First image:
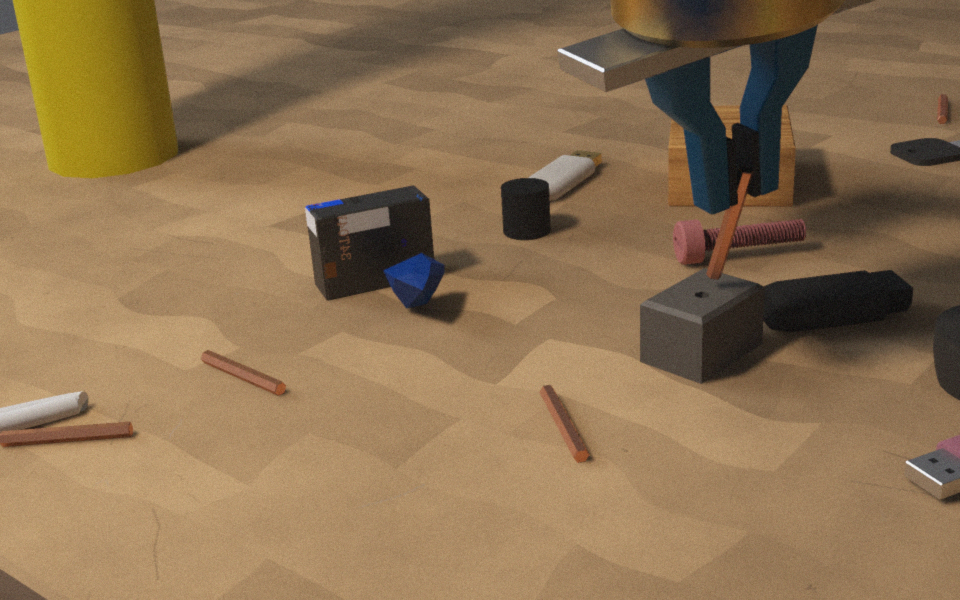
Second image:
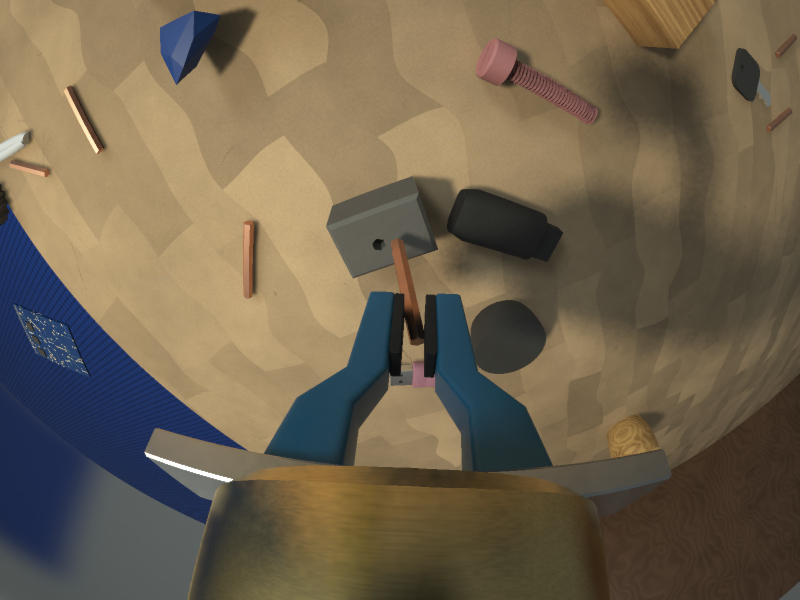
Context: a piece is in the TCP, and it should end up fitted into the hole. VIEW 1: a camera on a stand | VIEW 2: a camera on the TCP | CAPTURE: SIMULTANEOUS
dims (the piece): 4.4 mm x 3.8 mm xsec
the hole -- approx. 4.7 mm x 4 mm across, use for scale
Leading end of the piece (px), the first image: [713, 276]
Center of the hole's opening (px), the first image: [702, 294]
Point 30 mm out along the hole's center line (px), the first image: [703, 198]
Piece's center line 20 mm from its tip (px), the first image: [731, 219]
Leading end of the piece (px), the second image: [396, 242]
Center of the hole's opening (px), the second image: [378, 244]
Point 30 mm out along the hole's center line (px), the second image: [380, 299]
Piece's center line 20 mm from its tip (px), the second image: [407, 291]
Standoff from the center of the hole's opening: 3.7 mm
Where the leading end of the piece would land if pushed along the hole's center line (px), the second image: [396, 237]
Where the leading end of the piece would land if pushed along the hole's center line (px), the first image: [713, 287]

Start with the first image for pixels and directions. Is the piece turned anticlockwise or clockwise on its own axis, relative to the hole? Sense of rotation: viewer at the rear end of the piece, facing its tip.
Clockwise

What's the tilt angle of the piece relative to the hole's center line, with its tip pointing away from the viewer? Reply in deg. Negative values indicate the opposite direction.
10

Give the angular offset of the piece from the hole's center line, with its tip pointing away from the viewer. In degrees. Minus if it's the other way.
10

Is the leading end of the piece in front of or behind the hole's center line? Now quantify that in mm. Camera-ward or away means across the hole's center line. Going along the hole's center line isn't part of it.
5.3 mm behind

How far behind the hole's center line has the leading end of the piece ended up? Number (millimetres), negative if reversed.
5.3

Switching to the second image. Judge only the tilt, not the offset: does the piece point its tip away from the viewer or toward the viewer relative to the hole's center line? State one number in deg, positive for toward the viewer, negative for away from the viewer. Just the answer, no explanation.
16

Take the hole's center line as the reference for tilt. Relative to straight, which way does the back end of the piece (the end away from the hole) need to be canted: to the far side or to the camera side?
Camera side

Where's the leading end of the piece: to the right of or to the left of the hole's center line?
Right

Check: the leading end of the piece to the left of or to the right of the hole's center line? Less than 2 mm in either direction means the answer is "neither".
Right

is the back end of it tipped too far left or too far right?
right

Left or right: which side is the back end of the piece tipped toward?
Right
